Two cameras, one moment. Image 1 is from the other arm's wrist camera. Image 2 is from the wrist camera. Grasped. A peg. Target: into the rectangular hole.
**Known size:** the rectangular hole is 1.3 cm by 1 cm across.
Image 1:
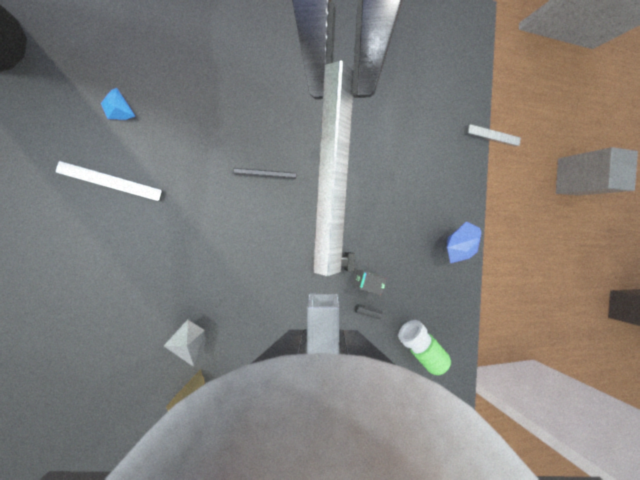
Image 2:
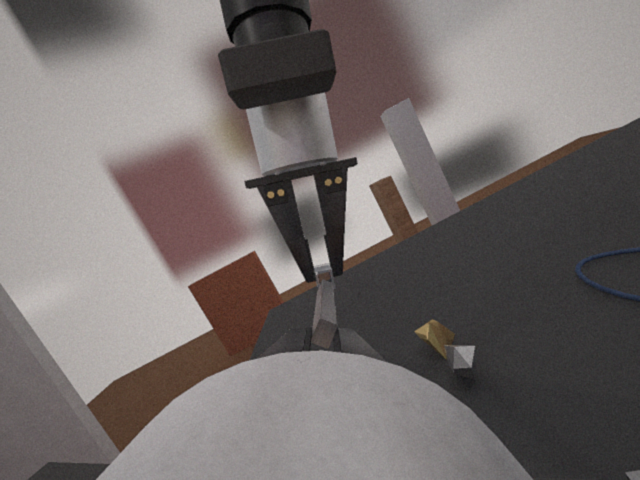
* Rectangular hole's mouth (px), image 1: (323, 300)
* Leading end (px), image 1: (327, 271)
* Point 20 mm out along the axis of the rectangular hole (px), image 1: (323, 257)
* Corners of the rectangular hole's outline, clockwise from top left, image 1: (312, 294), (333, 294), (334, 306), (311, 305)
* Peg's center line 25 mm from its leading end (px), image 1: (330, 217)
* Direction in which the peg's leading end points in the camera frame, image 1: [-0.06, 0.99, 0.13]
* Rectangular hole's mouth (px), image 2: (325, 280)
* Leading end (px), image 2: (324, 288)
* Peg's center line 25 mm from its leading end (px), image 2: (324, 296)
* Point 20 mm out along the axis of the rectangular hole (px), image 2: (326, 284)
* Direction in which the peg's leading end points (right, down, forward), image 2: [0.02, -0.05, 1.00]
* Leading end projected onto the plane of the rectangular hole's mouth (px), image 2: (324, 285)
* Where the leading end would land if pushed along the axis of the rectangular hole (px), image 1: (326, 297)

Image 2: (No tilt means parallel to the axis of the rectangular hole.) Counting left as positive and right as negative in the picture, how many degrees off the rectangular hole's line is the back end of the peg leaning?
3°

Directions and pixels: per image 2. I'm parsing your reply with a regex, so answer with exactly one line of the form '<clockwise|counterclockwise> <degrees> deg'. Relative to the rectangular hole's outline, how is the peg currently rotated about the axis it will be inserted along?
clockwise 34 deg

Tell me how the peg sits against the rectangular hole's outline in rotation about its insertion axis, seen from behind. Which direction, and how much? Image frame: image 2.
Clockwise, 34 degrees

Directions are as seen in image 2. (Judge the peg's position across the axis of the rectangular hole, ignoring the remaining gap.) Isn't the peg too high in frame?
No

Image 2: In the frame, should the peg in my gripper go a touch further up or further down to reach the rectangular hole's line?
up

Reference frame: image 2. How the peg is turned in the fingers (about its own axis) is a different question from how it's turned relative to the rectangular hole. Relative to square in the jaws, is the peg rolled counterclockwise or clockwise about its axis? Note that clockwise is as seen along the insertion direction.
Clockwise

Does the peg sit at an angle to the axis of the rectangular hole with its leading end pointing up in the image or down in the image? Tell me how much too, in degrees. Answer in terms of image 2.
Up, 3°

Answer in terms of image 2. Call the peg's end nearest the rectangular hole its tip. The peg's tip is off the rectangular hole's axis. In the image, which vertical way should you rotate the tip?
Down

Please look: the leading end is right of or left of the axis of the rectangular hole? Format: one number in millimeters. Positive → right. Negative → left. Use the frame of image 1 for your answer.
2

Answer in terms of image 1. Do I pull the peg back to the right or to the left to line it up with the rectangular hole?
left
